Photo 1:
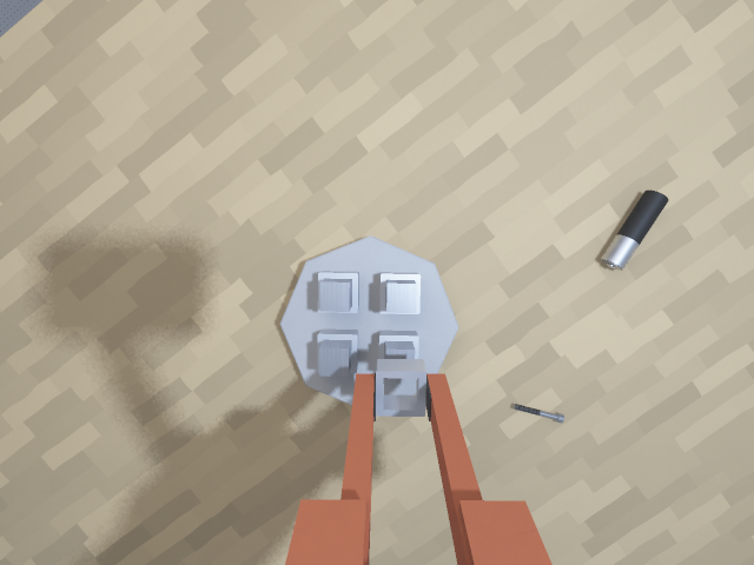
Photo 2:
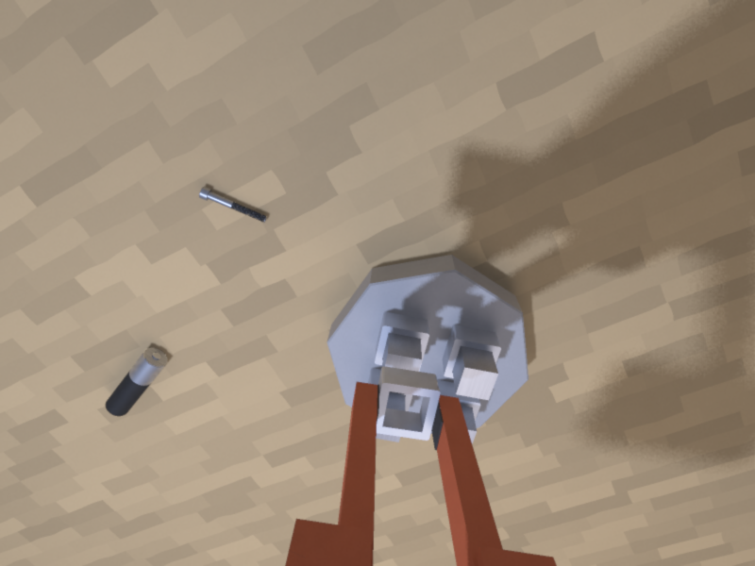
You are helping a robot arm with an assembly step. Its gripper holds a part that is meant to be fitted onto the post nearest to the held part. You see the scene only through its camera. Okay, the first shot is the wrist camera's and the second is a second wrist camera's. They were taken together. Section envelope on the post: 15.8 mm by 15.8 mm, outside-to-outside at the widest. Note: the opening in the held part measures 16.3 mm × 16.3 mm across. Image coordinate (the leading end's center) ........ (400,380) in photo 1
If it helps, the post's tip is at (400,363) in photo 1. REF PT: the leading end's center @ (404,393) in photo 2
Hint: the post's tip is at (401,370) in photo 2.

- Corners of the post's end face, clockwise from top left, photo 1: (385,349), (415,349), (414,378), (385,377)
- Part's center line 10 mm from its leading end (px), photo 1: (400,390)
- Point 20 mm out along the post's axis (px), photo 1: (401,375)
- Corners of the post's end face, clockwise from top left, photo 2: (387,353), (422,359), (414,386), (381,380)
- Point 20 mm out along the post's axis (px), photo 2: (401,399)
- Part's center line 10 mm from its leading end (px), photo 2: (405,407)
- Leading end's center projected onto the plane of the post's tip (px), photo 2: (404,366)
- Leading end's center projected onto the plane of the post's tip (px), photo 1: (398,368)

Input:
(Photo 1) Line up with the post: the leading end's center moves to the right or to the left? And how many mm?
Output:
1.2 mm right

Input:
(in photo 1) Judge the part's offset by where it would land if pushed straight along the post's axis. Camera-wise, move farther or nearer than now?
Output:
Nearer

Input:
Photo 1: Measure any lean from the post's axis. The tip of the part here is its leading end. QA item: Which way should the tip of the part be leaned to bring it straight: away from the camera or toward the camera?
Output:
The tip should be leaned 8.3° away from the camera.

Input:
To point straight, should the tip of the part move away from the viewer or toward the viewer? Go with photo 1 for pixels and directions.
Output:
away

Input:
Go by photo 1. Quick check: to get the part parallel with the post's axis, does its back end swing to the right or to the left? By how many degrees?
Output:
2.5° right

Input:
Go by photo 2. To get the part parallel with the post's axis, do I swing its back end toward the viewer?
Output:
No

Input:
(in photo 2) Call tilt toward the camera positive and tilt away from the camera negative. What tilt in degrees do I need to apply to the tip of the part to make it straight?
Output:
+8.2°
